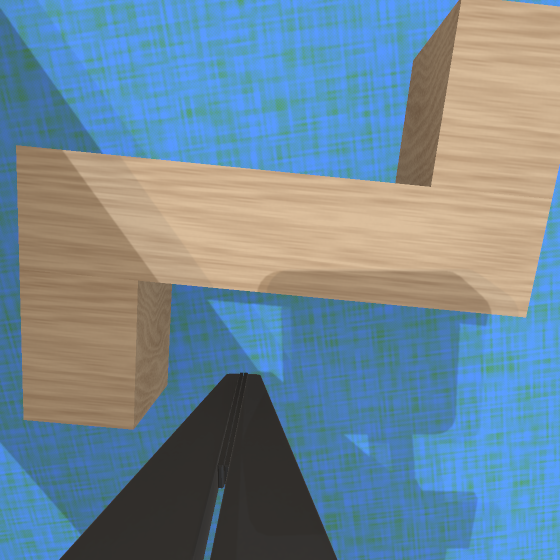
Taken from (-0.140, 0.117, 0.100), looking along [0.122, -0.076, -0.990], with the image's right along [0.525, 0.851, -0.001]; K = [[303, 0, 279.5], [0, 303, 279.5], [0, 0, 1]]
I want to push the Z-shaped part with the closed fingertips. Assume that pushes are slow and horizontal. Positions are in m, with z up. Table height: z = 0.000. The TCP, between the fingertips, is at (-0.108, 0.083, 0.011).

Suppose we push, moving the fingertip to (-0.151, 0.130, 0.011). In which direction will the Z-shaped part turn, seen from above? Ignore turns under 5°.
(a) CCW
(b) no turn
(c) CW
b

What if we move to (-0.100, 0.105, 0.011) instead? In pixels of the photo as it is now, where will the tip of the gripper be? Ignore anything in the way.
(316, 364)

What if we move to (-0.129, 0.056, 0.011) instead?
(133, 368)

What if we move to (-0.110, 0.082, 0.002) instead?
(240, 363)
